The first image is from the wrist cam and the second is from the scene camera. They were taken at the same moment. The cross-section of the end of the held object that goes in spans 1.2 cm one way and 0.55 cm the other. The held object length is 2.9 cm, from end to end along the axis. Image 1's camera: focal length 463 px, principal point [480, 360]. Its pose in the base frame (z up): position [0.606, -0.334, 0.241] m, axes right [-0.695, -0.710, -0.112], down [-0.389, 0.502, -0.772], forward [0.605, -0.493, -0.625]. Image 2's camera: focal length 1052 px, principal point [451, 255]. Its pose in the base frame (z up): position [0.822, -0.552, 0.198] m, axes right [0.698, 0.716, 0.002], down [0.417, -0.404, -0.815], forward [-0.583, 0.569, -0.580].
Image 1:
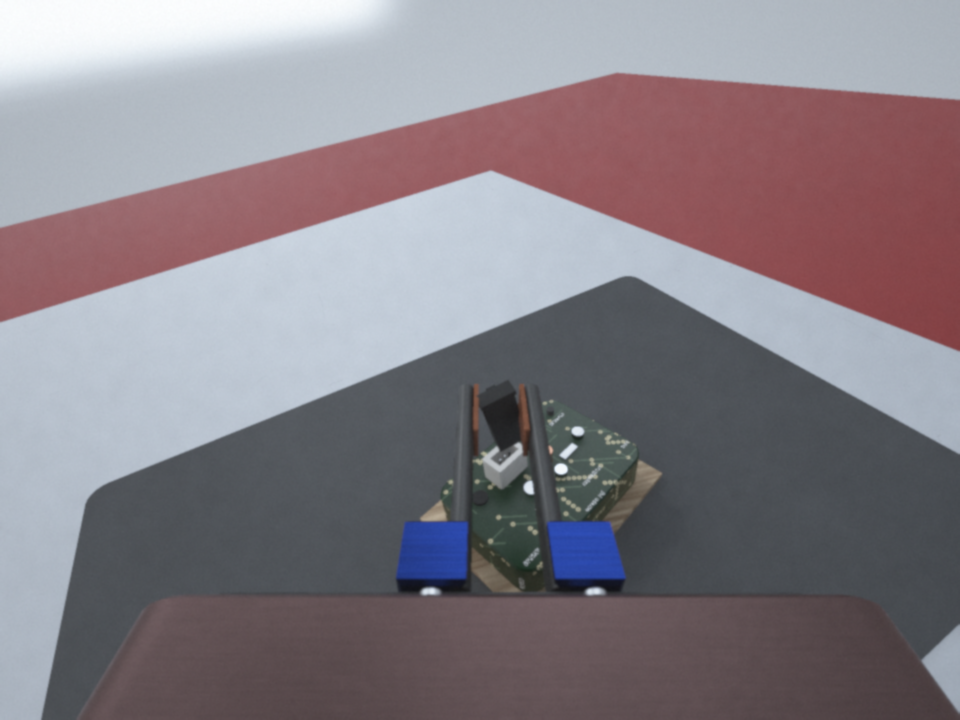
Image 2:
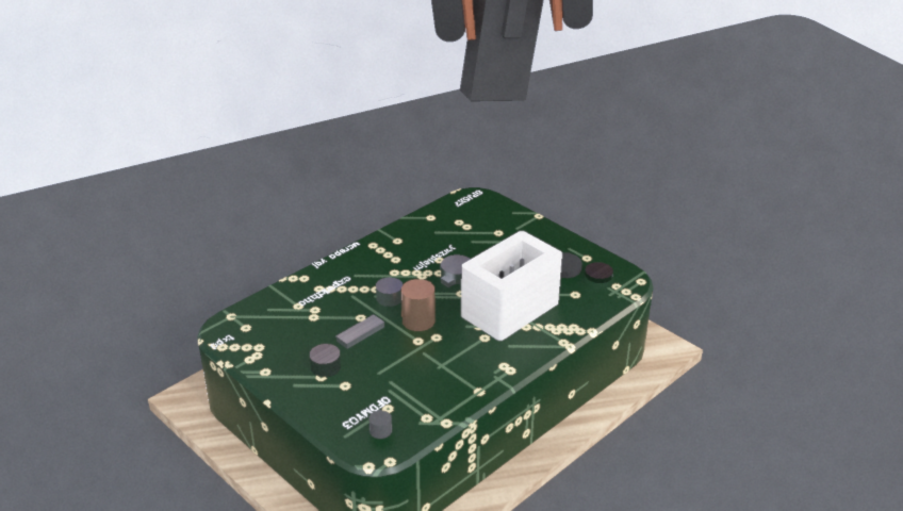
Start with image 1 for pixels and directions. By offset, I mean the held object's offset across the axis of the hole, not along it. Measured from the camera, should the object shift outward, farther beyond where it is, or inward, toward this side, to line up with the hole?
Outward

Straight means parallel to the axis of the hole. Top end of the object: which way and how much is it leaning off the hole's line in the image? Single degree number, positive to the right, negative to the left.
-8.0°

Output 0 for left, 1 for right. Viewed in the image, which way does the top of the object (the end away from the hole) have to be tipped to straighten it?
1
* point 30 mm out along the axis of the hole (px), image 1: [498, 406]
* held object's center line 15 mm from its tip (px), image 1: [503, 417]
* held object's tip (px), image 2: [492, 96]
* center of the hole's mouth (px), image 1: [504, 453]
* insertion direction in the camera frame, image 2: [0.00, 0.81, 0.58]

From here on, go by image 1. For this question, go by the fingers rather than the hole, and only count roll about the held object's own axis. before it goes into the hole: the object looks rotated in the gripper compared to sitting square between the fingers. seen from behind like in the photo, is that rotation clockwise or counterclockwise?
counterclockwise
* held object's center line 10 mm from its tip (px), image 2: [500, 47]
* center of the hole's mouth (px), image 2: [512, 259]
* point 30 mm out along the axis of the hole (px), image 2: [518, 125]

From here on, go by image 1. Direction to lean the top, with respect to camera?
Away from the camera.
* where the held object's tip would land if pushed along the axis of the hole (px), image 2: [489, 213]
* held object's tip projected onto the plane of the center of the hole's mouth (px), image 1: [515, 483]
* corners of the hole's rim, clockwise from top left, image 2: [479, 265], [522, 240], [545, 253], [501, 279]
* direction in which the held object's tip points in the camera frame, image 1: [0.24, 0.68, 0.70]

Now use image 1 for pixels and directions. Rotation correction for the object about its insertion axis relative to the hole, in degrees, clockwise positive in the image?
-22.3
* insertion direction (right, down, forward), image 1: [0.11, 0.77, 0.63]
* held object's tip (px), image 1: [511, 440]

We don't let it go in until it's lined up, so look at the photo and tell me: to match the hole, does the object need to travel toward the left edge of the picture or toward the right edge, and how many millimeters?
Toward the left edge, 3.5 mm

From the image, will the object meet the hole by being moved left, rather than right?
Yes

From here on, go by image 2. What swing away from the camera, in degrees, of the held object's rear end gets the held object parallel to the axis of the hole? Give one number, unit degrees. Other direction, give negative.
-7.1

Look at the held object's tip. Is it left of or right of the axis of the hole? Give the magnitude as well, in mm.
5.1 mm left

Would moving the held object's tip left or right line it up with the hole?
right
